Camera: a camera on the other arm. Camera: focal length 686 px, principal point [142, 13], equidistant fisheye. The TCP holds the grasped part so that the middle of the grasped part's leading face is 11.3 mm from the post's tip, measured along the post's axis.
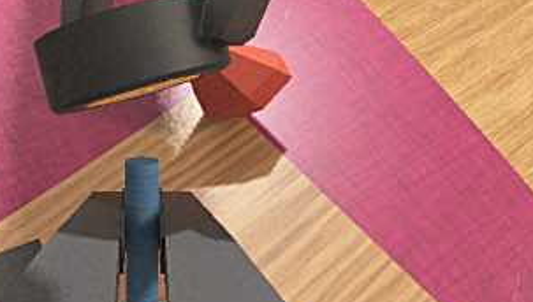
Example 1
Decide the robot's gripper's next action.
Tilt the grasped part's rear end 16° to the right and 12° nearer to the camera, pivoting on its leading end. Shift the grasped part 5.7 mm nearer to the camera. Then guide it straight on.
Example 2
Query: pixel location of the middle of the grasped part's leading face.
[142, 91]
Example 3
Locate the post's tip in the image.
[142, 160]
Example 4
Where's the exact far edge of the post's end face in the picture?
[142, 156]
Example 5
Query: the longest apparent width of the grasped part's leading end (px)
188
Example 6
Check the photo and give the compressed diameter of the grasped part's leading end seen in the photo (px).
10
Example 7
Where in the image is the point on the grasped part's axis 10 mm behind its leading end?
[127, 38]
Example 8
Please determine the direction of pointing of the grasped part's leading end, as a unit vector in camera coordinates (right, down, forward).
[0.27, 0.95, -0.16]
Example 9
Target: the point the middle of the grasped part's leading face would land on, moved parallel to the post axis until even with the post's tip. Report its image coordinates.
[142, 152]
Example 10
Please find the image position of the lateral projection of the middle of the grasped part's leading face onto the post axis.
[142, 96]
